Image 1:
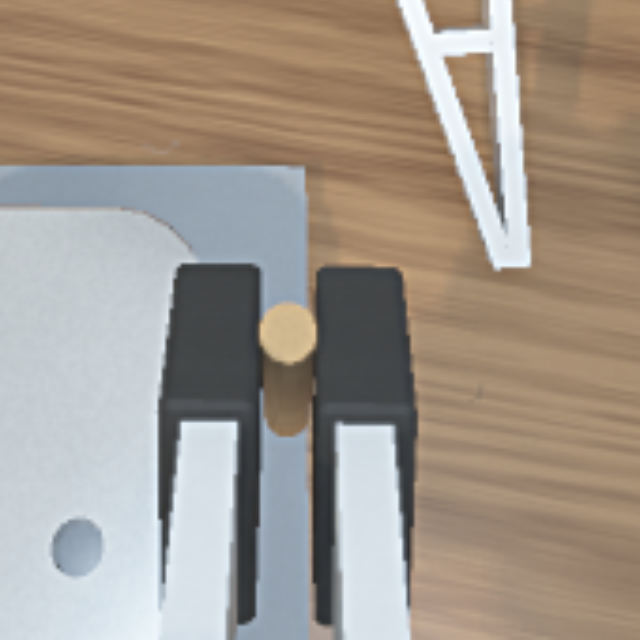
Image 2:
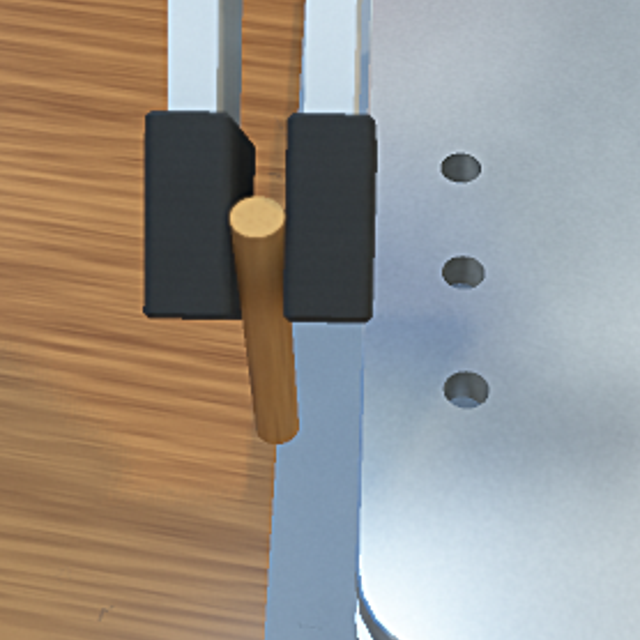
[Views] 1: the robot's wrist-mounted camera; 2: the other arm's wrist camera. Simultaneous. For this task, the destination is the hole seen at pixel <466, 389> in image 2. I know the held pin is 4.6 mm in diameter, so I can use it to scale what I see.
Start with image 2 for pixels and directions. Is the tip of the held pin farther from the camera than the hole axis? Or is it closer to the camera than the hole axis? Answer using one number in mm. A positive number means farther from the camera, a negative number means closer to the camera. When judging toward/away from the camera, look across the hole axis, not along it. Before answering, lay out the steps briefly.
Leading end at (277, 426), hole at (466, 389)
Gap along the axis ≈ 8.3 mm
Pushed straight in, it lands at (281, 467)
Its miss has a component of 81.0 px closer to the camera
Scale that way ≈ 7.42 px/mm
Offset = 81.0 / 7.42 = 10.9 mm
So: -10.9

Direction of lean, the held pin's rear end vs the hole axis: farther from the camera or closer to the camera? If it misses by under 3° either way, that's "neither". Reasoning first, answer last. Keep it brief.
If it were straight, the held pin would be seen about 34° from end-on
It's seen about 34° from end-on
Its rear end leans 34 - 34 = 0°
So: neither

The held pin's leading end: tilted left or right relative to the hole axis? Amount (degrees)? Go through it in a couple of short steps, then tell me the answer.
Leading end at (277, 426)
30 mm back along its center line: (258, 232)
If it were straight, that would be at (258, 232)
The difference has a component of 0.0 px right
At about 11.61 px/mm, that's 0.0 / 11.61 = 0.0 mm
Its rear end leans asin(0.0 / 30) = 0° that way
So: 0°

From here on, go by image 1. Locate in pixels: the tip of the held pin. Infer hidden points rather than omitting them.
(287, 412)

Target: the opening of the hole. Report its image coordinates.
(77, 547)

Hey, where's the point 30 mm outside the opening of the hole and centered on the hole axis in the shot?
(36, 501)

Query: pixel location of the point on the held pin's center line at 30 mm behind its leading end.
(288, 338)

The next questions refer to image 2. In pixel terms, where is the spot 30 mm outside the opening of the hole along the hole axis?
(487, 207)

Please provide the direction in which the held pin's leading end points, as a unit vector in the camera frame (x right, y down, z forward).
[0.02, 0.53, 0.85]

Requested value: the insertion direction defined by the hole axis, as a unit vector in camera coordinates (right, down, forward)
[0.02, 0.53, 0.85]

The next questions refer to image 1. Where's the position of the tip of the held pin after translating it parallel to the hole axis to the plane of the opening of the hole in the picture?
(287, 428)
